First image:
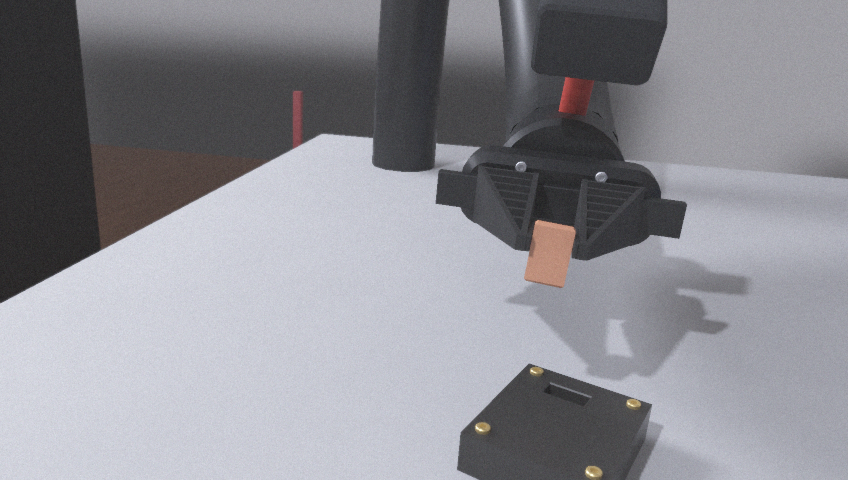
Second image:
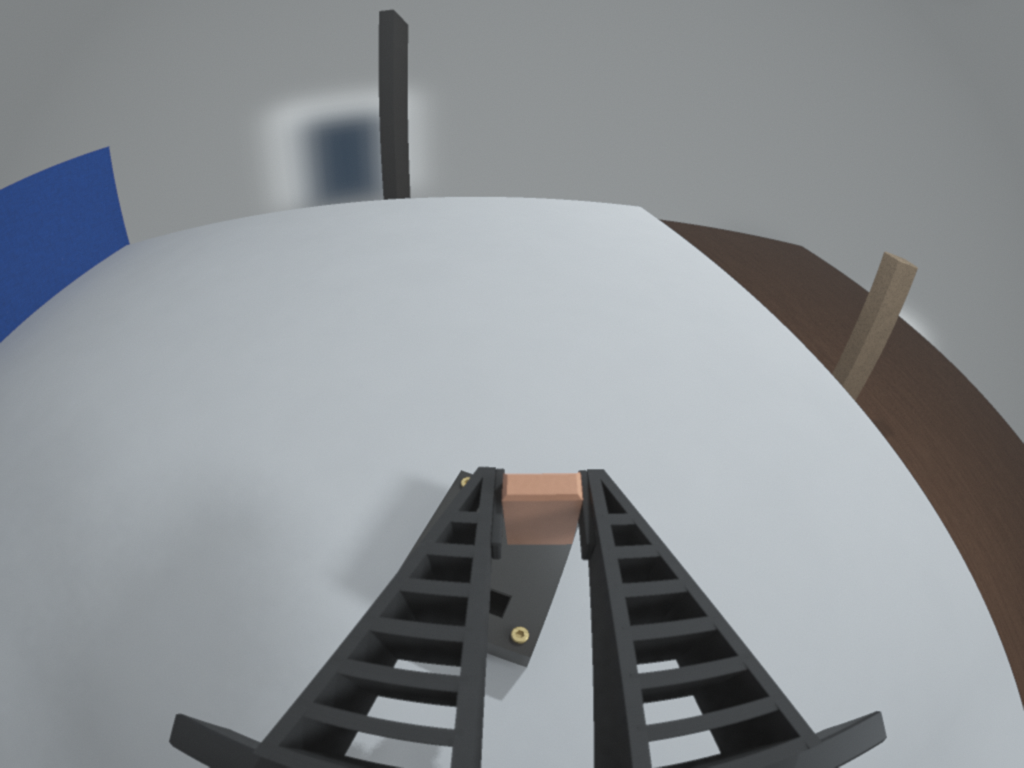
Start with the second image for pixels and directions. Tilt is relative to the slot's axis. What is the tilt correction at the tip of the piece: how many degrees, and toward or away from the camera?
6° toward the camera
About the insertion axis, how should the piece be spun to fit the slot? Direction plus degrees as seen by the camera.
CW 19°
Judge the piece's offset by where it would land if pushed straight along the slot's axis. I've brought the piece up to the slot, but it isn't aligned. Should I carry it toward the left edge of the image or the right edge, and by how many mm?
The left edge, 13.8 mm
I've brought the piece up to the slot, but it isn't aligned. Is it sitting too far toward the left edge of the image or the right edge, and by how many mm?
The right edge, 13.8 mm
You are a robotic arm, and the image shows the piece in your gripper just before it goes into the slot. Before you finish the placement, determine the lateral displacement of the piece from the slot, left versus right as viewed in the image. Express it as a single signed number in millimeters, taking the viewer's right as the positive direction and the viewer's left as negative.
+13.8 mm
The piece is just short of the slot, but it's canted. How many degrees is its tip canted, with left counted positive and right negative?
-4°
